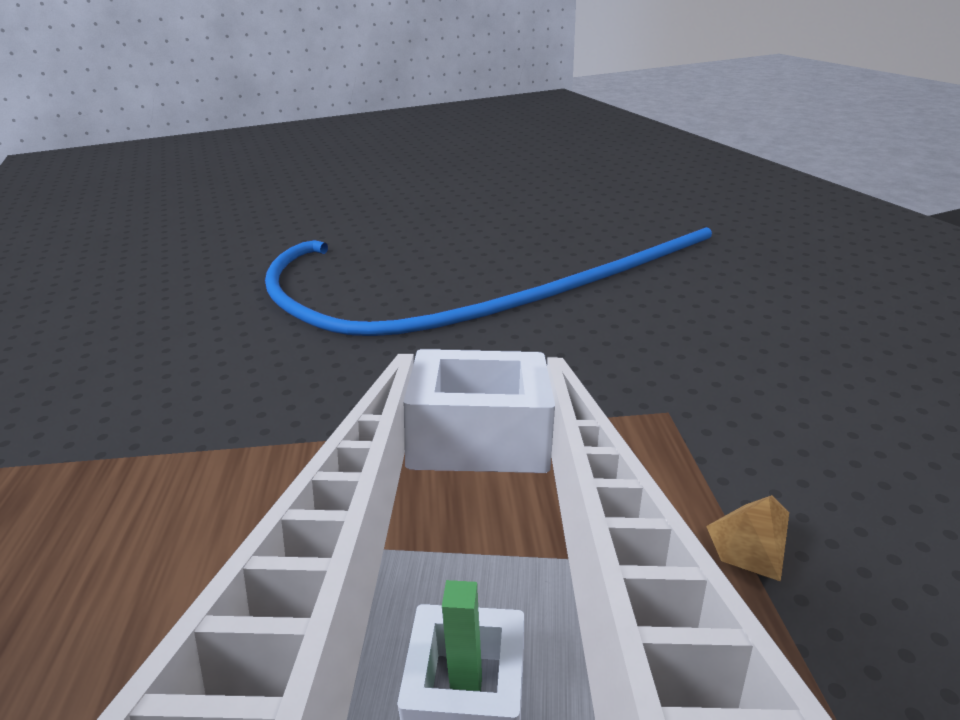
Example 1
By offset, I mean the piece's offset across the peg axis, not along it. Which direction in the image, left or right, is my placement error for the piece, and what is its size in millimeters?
Right, 5 mm
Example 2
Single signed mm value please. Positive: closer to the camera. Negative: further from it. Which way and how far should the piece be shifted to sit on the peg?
10
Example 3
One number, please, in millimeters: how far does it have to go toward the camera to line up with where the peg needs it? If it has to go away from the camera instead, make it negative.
+10 mm
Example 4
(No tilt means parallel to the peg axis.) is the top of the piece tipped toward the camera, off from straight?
no
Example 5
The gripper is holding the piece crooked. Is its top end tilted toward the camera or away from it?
away
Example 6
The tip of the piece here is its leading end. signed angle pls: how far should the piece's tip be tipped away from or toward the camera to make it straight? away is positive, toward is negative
+11°
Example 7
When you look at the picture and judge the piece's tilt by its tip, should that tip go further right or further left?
The tip should go further right.
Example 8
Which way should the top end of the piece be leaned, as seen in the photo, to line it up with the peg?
Left
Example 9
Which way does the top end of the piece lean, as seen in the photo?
Right
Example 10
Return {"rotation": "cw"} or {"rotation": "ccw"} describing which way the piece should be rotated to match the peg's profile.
{"rotation": "cw"}
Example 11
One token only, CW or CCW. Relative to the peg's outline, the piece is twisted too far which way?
CCW
